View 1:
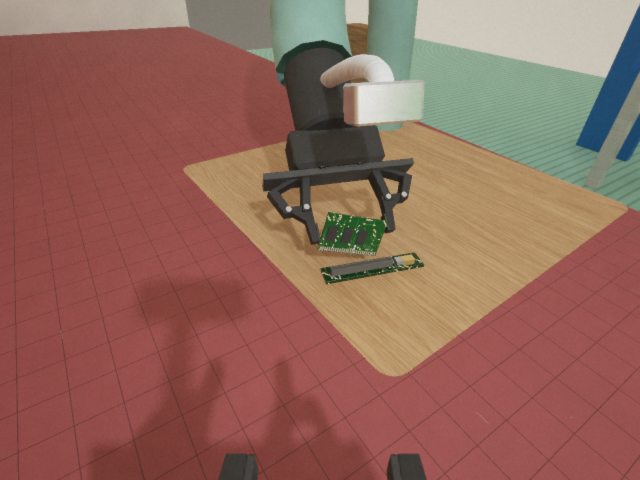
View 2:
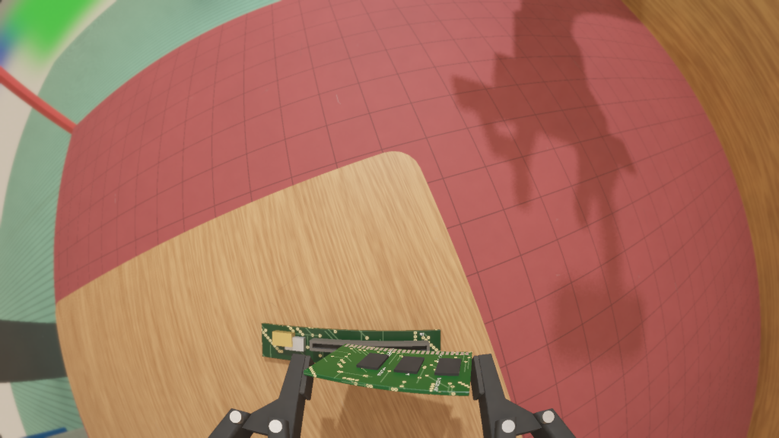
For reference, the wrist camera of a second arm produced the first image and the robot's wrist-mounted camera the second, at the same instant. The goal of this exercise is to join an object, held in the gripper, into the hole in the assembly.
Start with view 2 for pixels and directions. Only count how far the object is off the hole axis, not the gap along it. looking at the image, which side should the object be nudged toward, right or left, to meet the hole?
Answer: left

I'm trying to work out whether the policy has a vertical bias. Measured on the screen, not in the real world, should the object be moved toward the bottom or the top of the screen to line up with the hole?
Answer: Bottom

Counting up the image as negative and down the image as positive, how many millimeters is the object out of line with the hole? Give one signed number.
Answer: -3.0 mm

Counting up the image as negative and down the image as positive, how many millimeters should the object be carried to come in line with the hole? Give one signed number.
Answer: +3.0 mm

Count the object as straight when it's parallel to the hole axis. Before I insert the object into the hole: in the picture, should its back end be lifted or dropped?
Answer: Lifted

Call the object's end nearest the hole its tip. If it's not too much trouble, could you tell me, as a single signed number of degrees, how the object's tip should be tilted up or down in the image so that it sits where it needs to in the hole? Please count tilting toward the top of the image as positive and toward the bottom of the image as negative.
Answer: -8°

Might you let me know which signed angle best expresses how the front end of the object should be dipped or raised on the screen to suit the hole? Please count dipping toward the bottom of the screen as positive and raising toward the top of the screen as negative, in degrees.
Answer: +8°

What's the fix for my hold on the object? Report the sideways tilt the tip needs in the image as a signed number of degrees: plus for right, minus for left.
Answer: -17°

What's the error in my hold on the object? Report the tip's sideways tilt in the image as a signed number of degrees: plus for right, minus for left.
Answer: 17°

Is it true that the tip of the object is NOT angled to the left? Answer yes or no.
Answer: yes
